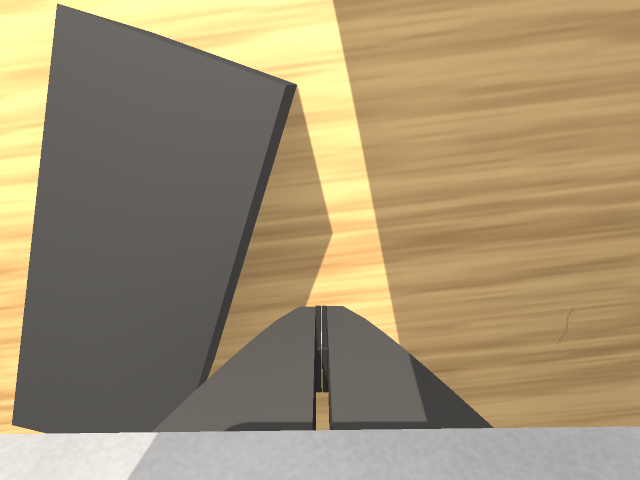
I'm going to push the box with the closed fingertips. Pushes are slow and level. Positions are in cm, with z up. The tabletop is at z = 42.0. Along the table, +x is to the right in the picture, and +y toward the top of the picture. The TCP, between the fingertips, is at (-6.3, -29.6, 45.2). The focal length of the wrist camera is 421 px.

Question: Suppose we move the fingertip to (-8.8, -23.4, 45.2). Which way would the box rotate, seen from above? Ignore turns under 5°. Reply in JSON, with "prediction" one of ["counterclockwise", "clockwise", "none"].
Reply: {"prediction": "counterclockwise"}

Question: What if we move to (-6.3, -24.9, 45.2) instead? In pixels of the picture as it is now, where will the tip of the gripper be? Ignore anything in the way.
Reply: (321, 171)

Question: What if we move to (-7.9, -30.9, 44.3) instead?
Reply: (273, 344)

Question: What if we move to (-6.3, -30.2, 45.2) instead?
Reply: (321, 344)

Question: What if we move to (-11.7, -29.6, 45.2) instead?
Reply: (143, 325)

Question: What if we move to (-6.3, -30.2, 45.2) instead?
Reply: (321, 343)

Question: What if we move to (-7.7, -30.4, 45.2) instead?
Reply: (275, 349)

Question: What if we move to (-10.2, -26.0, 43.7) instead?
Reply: (193, 198)
